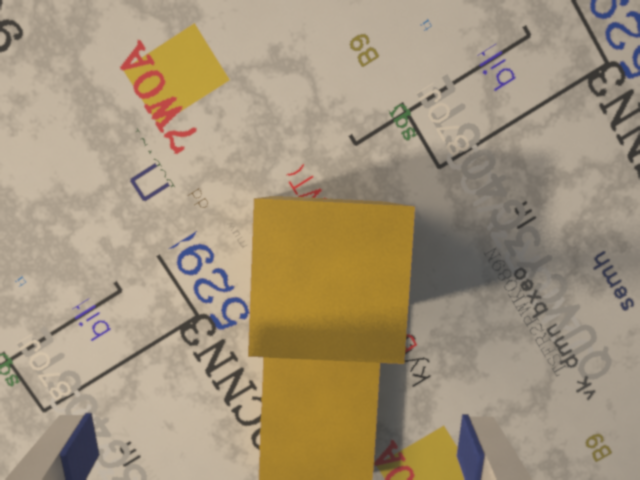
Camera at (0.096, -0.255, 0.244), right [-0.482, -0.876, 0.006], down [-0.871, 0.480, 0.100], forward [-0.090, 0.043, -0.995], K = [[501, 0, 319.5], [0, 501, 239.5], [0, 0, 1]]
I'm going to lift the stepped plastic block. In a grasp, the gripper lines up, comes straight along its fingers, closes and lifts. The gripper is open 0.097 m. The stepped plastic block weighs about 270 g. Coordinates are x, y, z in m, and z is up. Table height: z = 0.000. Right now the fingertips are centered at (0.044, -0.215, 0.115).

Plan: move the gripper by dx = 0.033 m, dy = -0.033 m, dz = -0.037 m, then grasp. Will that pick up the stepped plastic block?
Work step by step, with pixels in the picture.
Open fingertips: (179, 249) and (470, 250)
Their height above the table: 0.078 m
Way in: clear.
Between the pads: nothing. They close 0.002 m short of it.
Answer: No
